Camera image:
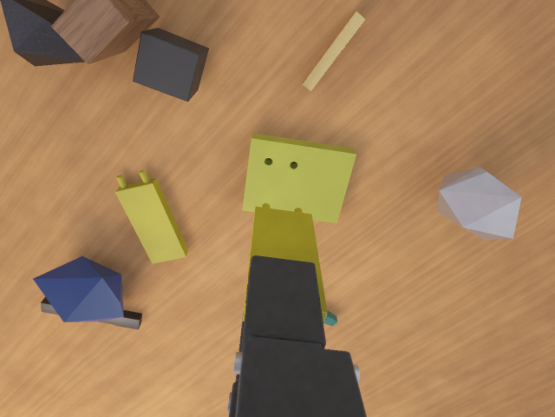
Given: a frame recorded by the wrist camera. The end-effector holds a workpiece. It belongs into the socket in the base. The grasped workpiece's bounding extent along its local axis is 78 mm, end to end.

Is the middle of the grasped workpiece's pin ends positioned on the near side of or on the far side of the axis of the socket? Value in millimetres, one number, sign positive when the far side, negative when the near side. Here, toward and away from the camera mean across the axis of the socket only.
-0.1
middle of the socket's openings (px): (281, 163)
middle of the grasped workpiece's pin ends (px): (282, 208)
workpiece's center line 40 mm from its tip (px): (283, 253)
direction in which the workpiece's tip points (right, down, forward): [0.00, -0.50, 0.87]
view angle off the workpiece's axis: 30°
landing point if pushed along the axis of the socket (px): (281, 163)
